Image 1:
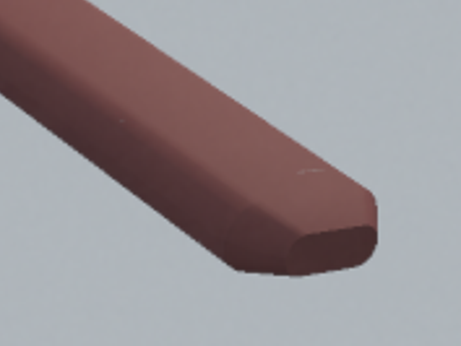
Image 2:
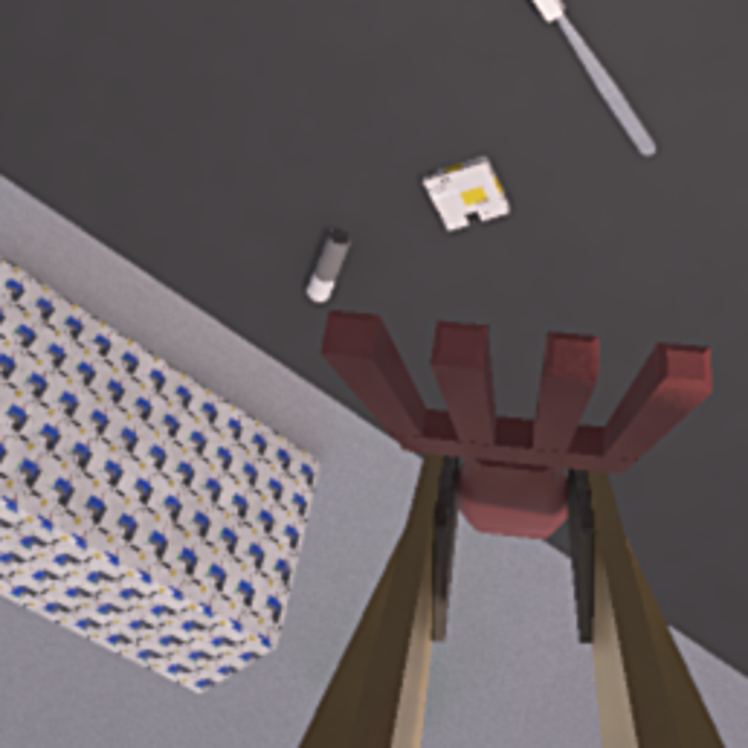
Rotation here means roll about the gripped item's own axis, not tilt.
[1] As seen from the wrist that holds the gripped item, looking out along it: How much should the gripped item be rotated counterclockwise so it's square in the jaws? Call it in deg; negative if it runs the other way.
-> 5
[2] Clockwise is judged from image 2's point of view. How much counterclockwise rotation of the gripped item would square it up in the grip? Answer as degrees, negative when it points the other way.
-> 5
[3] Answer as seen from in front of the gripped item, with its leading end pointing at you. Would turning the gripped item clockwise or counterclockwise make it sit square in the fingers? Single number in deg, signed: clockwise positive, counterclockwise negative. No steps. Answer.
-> 5
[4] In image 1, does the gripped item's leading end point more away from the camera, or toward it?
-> toward
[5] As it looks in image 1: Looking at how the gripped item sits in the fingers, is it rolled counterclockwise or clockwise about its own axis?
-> counterclockwise
